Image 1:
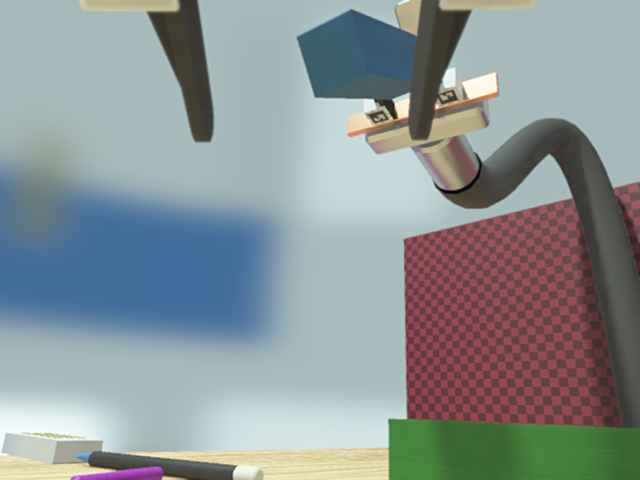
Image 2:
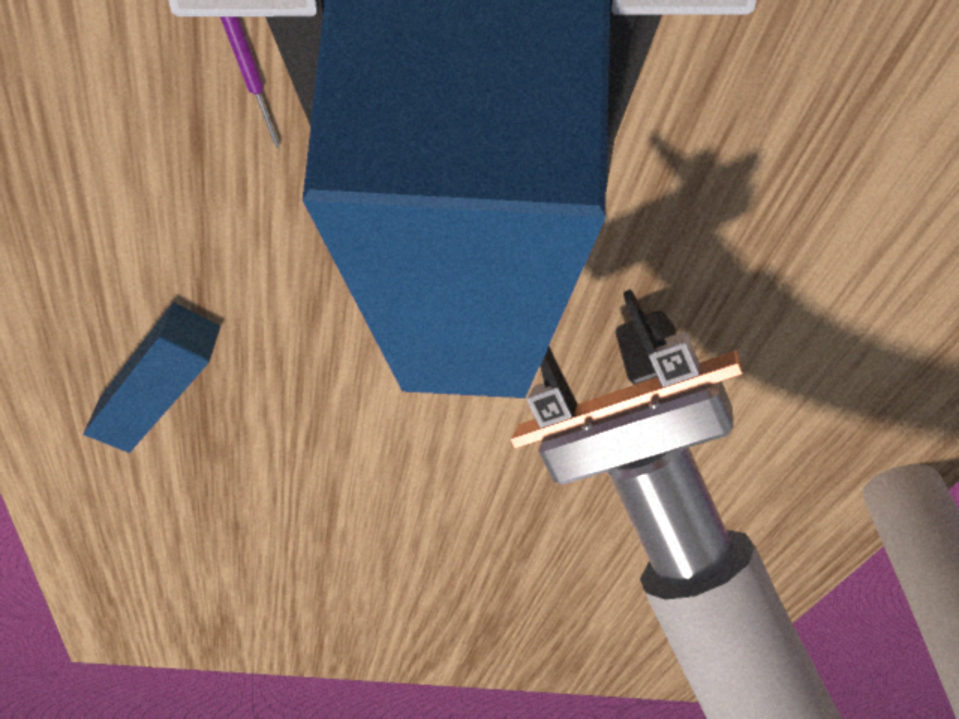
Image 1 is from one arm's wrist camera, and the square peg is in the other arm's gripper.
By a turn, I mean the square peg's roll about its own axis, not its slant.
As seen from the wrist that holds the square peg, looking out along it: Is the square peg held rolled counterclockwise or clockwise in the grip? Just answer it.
clockwise
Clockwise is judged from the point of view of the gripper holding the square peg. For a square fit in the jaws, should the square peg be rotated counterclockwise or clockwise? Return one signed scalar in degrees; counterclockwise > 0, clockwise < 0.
3.9
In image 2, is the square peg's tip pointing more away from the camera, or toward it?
away
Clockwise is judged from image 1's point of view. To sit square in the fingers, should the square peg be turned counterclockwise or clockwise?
clockwise
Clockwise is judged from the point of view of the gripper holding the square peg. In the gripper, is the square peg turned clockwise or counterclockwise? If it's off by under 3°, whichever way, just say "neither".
clockwise
